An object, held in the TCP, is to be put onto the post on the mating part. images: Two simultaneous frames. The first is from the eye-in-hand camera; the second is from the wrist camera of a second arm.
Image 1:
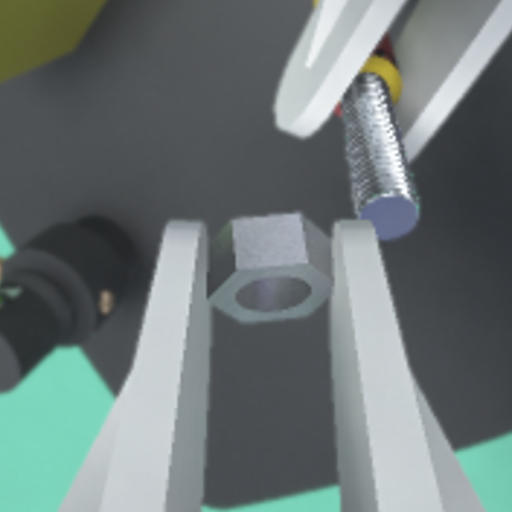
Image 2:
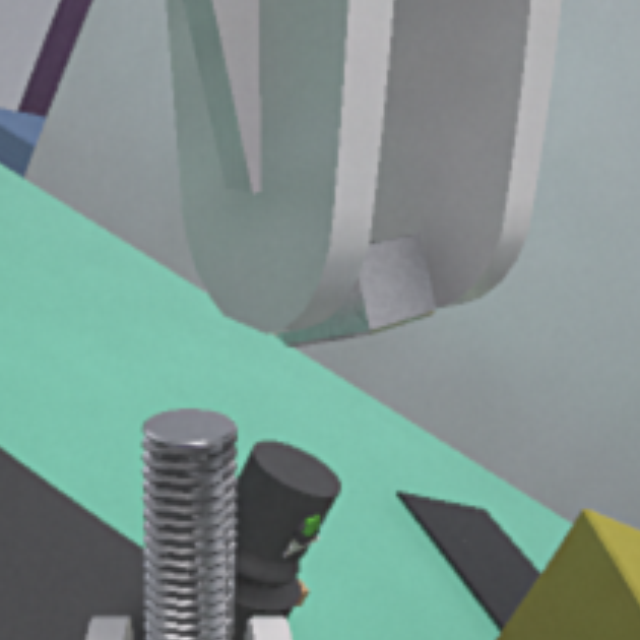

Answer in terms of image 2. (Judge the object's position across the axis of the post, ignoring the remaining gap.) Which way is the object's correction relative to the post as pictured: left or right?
Left

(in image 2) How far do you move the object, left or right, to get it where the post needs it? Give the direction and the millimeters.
10 mm left

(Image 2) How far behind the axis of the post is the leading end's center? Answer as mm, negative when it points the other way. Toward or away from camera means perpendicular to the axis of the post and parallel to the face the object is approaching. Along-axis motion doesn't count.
5

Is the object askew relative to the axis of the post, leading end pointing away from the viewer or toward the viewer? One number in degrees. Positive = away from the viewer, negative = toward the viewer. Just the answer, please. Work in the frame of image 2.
-10

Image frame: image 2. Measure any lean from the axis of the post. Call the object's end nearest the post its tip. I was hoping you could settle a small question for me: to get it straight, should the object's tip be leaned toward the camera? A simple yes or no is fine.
No
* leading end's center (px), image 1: (267, 243)
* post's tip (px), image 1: (388, 218)
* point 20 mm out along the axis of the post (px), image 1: (420, 385)
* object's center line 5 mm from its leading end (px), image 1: (273, 293)
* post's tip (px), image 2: (189, 424)
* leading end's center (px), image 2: (355, 328)
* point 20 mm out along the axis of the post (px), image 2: (191, 86)
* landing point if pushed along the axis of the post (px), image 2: (350, 401)
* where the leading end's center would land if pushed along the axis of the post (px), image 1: (267, 207)
